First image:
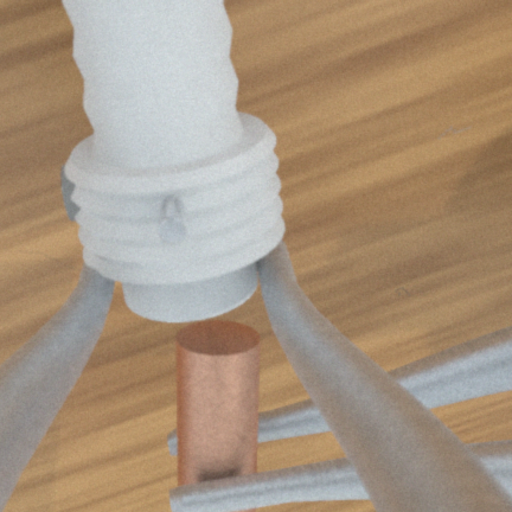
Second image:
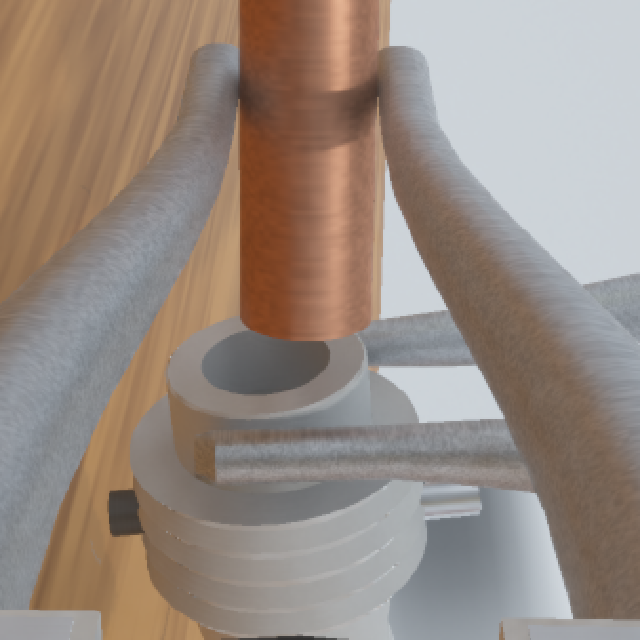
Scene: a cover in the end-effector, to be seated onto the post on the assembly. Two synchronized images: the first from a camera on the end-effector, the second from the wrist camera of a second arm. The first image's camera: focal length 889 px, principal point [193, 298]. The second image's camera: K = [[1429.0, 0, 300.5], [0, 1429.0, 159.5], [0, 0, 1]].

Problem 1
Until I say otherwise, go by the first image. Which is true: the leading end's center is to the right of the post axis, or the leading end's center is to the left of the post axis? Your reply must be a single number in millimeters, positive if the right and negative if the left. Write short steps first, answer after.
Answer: Leading end at [191, 289], post at [218, 337]
Gap along the axis ≈ 6.3 mm
Pushed straight on, it lands at [191, 326]
Its miss has a component of 26.4 px to the left
Scale that way ≈ 6.49 px/mm
Offset = 26.4 / 6.49 = 4.1 mm
So: -4.1
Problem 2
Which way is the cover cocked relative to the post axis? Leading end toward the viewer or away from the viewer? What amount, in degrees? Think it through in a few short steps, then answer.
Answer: If it were straight, the cover would be seen about 68° from end-on
It's seen about 63° from end-on
Its back end leans 68 - 63 = 5° toward the viewer, so its leading end points away from the viewer
So: away, 5°
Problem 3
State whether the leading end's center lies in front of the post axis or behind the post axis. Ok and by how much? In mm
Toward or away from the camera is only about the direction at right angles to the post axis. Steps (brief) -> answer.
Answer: The first image: leading end at [191, 289], post at [218, 337]
The second image: leading end at [265, 359], post at [306, 315]
Let g be the gap along the axis, d the offset away from the first image's camera, and s the offset to the right in the first image
s ≈ -4.1 mm
In the first image it looks 7.3 mm out along the axis: 0.91 g + 0.42 d + 0.01 s = 7.3
In the second image it looks -4.1 mm across the axis (right is positive): -1.0 d + 0.05 s = -4.1
Solving: g = 6.3 mm, d = 3.9 mm
So: behind, 3.9 mm
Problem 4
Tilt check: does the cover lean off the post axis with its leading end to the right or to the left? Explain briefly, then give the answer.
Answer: Leading end at [191, 289]
30 mm back along its center line: [161, 97]
If it were straight, that would be at [190, 90]
The difference has a component of 28.3 px to the left
At about 7.18 px/mm, that's 28.3 / 7.18 = 3.9 mm
Its back end leans asin(3.9 / 30) = 7° that way, so its leading end points to the right
So: right
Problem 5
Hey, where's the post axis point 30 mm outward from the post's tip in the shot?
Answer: [219, 141]
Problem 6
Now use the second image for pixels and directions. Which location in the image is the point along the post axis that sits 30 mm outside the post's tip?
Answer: [303, 587]
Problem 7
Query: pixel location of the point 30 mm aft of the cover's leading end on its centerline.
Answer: [292, 594]
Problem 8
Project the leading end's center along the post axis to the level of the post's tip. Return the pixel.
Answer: [265, 301]
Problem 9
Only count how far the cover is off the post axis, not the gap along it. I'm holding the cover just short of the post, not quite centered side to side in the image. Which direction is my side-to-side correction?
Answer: Rightward.
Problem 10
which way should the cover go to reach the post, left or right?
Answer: right
